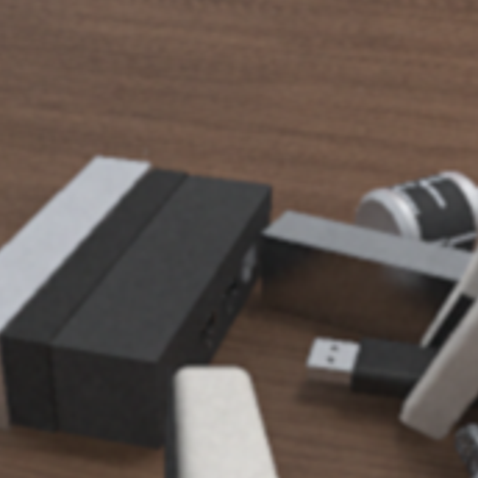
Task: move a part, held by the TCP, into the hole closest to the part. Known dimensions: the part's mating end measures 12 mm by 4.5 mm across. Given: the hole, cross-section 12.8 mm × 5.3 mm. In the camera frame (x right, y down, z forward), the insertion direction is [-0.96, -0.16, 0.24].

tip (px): (311, 358)
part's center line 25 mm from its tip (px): (405, 371)
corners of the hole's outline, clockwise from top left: (215, 307), (215, 324), (201, 348), (201, 331)
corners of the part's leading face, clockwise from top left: (315, 338), (315, 352), (306, 378), (306, 364)
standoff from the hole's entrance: 28.5 mm
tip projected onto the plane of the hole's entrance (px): (208, 341)

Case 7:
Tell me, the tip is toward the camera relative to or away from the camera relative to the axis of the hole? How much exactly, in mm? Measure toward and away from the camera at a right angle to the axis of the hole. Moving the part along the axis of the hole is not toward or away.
Unclear from this view: somewhere between 1.0 mm toward and 11.0 mm away. I'd look again from closer, or from another side.

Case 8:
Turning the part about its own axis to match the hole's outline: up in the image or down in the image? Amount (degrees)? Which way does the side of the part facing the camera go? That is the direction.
Hard to tell from this view: somewhere between 27.0° up and 2.0° down. I'd look again from closer, or from another side.

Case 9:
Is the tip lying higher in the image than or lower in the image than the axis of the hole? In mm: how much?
lower, 3.7 mm
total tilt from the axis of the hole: 1.8°
